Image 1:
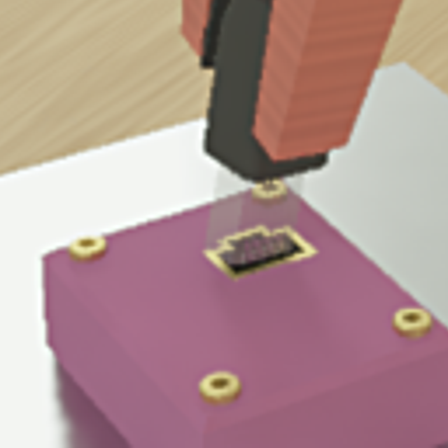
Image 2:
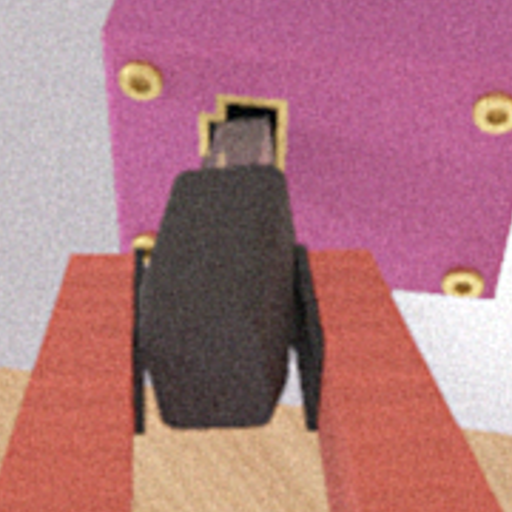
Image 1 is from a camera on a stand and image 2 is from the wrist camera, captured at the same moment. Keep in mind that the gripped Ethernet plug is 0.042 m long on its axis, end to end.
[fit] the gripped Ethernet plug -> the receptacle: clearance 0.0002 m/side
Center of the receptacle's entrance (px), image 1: [260, 253]
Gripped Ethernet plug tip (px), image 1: [247, 249]
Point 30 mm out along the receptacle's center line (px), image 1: [255, 76]
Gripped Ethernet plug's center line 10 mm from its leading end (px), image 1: [258, 189]
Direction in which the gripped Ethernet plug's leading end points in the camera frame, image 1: [-0.19, 0.96, 0.22]
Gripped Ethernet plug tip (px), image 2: [250, 158]
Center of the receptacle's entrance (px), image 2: [250, 139]
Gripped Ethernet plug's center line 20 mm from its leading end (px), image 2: [232, 245]
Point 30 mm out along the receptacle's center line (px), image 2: [215, 315]
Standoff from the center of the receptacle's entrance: 1.3 mm
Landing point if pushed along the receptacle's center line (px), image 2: [251, 152]
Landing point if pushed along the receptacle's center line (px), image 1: [248, 257]
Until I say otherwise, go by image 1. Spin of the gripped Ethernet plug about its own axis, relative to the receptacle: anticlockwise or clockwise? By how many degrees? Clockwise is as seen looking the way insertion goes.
Anticlockwise, 11°
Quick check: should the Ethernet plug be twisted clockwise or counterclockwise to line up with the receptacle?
clockwise
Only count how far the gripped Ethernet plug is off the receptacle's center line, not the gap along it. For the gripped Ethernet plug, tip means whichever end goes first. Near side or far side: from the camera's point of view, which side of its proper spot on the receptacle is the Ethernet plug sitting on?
Near side
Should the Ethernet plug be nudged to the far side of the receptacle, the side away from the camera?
Yes
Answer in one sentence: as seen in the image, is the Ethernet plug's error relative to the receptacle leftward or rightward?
Its error is leftward.
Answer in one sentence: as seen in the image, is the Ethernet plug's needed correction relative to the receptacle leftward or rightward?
Its needed correction is rightward.
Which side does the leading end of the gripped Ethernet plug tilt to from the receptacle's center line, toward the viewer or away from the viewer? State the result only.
Toward
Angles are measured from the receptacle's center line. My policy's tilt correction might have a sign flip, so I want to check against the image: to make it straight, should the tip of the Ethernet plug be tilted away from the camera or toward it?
The tip should be tilted away from the camera.
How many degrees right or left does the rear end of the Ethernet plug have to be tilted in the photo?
11° left.
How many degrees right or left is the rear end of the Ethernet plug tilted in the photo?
11° right.
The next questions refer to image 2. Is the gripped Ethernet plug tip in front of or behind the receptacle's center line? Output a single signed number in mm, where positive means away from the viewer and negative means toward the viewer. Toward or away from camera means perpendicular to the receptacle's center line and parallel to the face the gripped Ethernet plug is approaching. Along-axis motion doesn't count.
+2.1
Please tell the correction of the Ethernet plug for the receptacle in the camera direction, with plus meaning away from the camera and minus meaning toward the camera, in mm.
-2.1 mm
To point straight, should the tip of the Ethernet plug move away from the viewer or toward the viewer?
toward
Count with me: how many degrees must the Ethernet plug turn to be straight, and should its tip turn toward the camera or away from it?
11 degrees, toward the camera.
